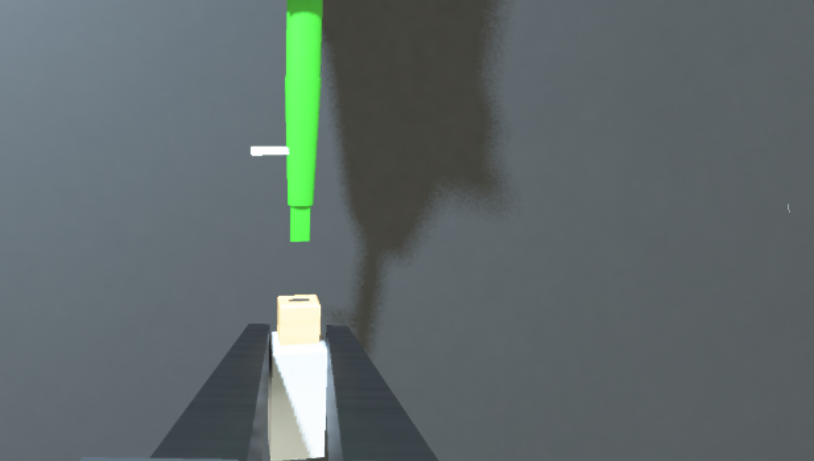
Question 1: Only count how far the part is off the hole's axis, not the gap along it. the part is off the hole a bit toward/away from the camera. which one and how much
away, 1.2 mm
